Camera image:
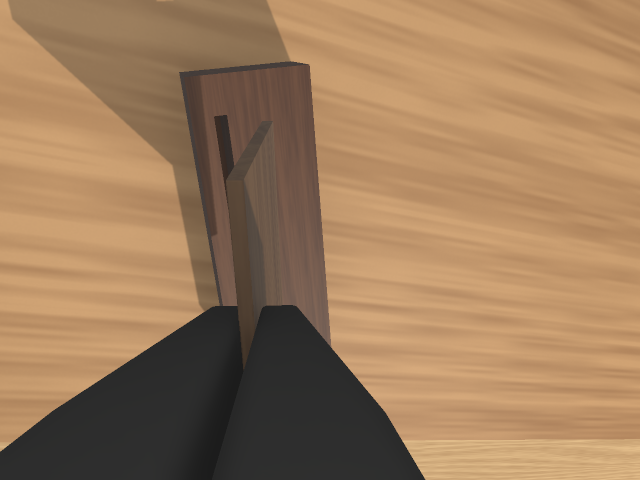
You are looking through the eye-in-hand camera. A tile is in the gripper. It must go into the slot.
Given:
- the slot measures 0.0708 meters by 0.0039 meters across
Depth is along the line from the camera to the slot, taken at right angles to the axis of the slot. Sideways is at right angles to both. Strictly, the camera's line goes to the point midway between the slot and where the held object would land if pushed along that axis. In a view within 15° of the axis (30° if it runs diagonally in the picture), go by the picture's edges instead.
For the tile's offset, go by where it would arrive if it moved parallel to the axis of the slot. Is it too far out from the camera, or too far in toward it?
Too far in toward the camera, 1.2 mm.

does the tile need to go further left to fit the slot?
yes

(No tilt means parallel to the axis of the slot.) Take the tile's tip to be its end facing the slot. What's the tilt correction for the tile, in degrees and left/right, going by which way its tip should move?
16.8° left

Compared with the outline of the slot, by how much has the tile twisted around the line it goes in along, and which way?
Clockwise, 3.2°.
